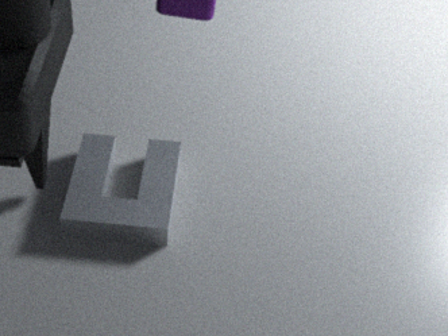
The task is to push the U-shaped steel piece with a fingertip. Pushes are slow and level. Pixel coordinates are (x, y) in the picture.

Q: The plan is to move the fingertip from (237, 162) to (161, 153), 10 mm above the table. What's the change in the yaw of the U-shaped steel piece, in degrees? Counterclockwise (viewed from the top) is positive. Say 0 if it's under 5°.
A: 12
